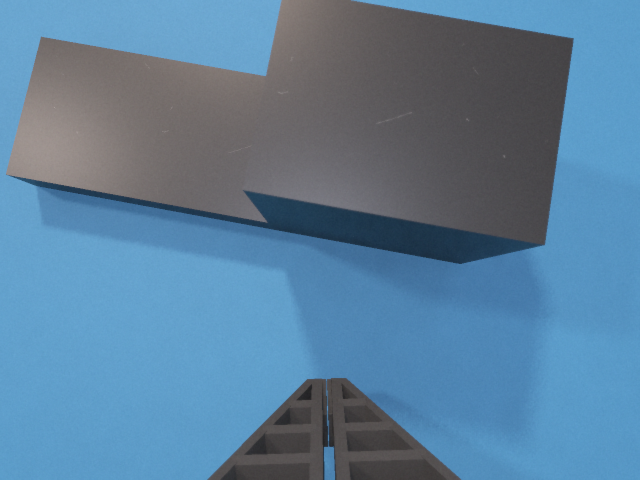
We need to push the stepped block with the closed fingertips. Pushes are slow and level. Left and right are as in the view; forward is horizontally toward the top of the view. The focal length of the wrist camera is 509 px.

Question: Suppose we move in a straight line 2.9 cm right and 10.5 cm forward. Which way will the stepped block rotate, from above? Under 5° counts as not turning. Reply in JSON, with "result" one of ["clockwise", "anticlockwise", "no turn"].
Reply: {"result": "anticlockwise"}

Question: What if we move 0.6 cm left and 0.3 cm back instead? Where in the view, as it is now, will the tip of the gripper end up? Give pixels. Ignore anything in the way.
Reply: (305, 403)
